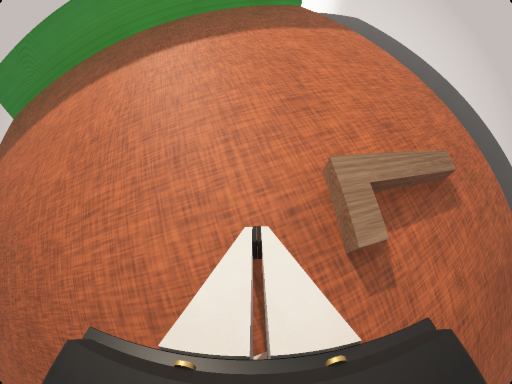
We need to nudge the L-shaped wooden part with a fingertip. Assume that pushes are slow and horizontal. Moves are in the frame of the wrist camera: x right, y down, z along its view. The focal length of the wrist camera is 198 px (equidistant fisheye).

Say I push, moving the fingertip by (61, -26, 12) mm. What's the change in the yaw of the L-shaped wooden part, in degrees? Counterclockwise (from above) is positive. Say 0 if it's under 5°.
0

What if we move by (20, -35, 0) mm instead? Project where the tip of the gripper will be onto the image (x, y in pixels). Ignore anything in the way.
(290, 177)
